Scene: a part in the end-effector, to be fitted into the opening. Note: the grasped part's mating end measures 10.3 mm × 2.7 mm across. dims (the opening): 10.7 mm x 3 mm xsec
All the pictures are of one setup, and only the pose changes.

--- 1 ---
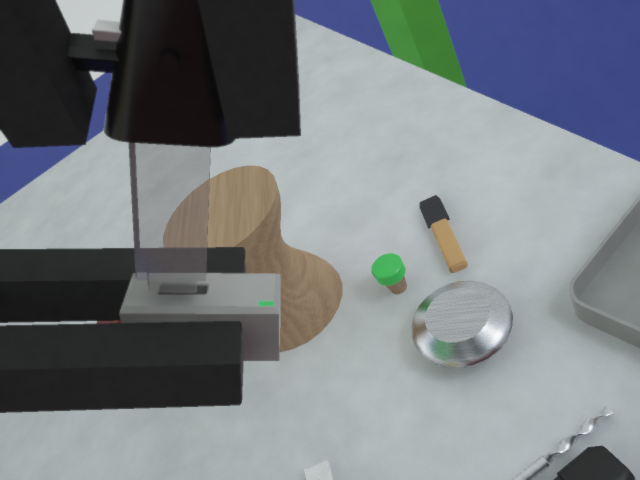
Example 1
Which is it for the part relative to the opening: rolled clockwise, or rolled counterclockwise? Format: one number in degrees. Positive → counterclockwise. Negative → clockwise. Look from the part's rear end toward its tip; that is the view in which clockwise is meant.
6
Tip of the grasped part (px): [172, 288]
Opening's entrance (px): [182, 288]
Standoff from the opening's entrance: 1.4 mm

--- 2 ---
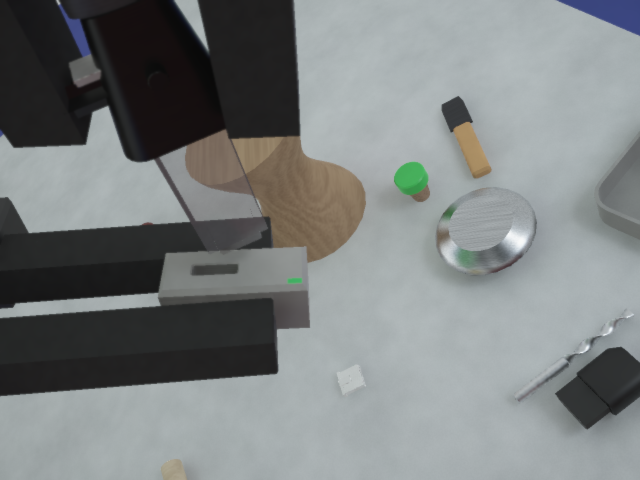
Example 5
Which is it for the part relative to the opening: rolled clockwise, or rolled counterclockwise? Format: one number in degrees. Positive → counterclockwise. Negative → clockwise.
20
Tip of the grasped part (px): [240, 242]
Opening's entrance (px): [214, 268]
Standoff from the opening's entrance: 3.5 mm
